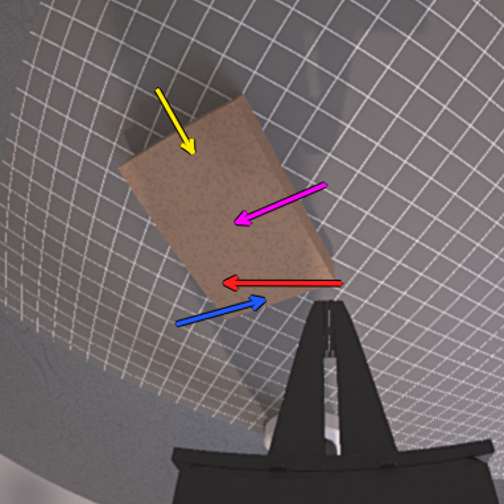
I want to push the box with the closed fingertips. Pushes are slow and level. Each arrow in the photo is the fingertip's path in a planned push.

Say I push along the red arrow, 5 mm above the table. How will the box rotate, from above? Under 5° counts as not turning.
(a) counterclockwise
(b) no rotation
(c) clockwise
c

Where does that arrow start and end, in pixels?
From (340, 283) to (225, 283)
